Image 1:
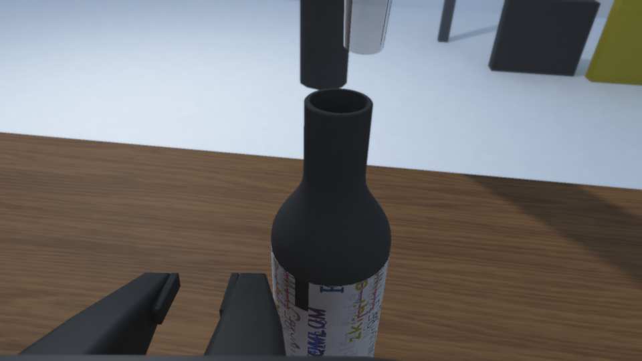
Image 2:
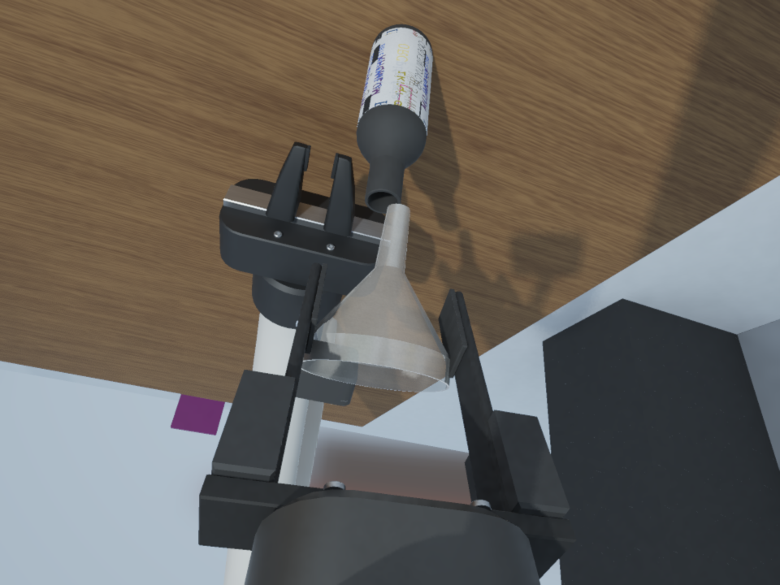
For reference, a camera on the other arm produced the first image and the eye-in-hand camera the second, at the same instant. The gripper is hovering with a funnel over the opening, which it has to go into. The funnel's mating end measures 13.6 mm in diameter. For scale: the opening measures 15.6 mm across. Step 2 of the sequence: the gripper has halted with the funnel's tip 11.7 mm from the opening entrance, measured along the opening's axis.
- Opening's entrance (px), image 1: [338, 100]
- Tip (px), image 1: [363, 45]
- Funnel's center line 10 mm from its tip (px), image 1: [367, 8]
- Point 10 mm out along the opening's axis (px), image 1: [340, 63]
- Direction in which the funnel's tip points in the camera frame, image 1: [-0.02, 0.72, 0.69]
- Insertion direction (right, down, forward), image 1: [-0.03, 0.84, 0.55]
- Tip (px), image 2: [398, 209]
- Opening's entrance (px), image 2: [382, 202]
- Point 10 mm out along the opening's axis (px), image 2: [380, 217]
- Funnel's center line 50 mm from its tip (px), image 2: [383, 309]
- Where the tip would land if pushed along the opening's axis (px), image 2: [400, 191]
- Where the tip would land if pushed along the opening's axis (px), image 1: [360, 85]
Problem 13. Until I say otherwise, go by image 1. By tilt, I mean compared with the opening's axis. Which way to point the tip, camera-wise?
Toward the camera.
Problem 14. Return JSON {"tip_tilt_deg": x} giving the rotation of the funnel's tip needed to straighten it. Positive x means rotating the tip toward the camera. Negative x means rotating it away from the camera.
{"tip_tilt_deg": 10.4}
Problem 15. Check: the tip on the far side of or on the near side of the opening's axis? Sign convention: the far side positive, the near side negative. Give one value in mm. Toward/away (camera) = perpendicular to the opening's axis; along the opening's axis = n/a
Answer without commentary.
+11.5
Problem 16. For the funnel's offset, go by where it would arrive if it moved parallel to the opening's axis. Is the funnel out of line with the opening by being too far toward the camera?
No
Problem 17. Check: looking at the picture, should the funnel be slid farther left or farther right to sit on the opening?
Farther left
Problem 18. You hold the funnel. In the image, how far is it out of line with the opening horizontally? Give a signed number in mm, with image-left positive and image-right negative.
-5.6 mm
